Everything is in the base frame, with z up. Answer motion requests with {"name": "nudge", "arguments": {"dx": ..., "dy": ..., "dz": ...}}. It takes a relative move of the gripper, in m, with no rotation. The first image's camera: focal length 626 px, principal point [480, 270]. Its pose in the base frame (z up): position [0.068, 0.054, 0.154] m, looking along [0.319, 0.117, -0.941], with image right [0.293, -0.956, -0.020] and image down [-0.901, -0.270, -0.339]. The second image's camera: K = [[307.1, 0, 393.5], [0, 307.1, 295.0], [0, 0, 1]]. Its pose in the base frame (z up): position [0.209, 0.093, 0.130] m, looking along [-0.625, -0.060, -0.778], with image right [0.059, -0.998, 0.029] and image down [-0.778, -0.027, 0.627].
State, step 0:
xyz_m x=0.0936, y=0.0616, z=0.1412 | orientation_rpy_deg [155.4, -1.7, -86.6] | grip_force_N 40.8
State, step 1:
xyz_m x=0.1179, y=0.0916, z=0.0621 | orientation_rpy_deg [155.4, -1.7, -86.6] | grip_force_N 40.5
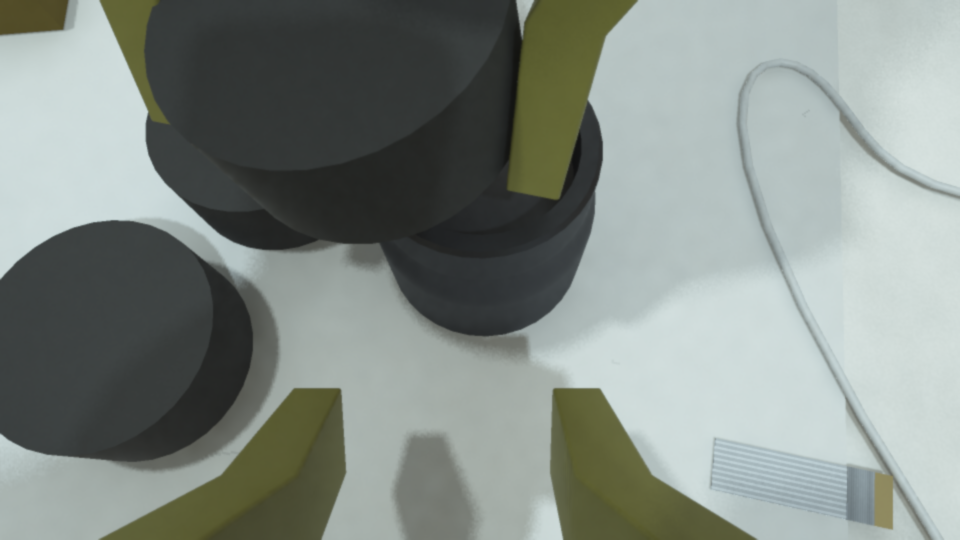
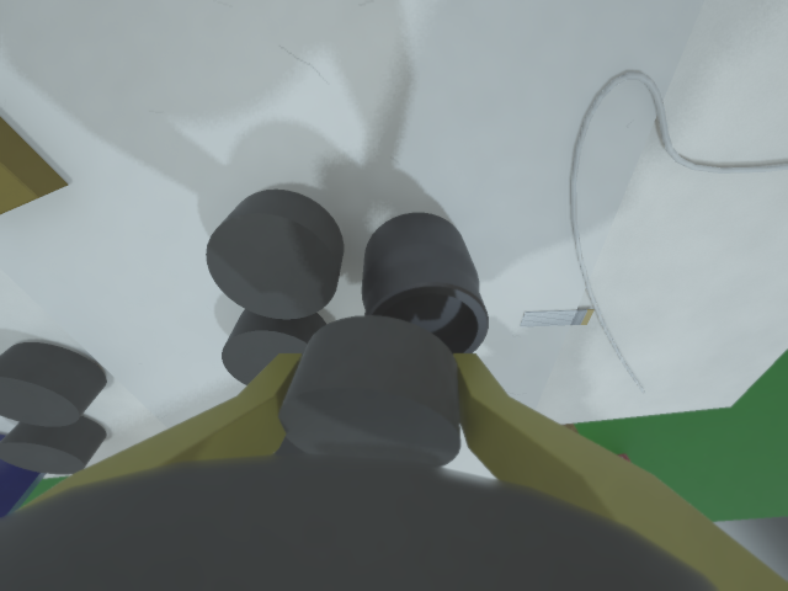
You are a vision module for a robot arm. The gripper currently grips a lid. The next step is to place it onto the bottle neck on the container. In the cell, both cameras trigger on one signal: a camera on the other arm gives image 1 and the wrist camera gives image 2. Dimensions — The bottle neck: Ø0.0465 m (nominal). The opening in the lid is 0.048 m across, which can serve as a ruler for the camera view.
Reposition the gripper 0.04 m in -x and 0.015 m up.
{"name": "nudge", "arguments": {"dx": -0.0400, "dy": 0.0000, "dz": 0.0150}}
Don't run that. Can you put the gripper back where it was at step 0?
{"name": "nudge", "arguments": {"dx": -0.0243, "dy": -0.0300, "dz": 0.0791}}
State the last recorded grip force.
40.5 N
